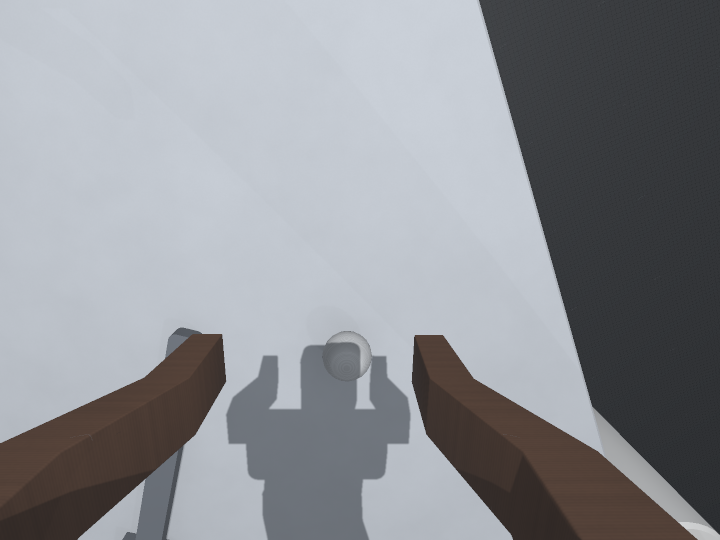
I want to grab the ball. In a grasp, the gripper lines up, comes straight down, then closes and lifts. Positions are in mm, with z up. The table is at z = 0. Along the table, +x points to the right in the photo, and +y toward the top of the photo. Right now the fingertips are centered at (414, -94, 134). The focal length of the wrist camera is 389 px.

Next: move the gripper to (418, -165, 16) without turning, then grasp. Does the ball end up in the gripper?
Yes.

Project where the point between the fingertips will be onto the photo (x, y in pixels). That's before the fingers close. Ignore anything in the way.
(342, 369)

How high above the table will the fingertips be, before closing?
16 mm

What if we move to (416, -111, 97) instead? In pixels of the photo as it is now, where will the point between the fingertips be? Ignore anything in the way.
(332, 352)

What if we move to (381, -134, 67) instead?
(268, 366)

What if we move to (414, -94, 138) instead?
(318, 364)

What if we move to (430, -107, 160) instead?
(373, 447)

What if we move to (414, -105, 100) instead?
(326, 343)

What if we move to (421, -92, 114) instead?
(343, 329)
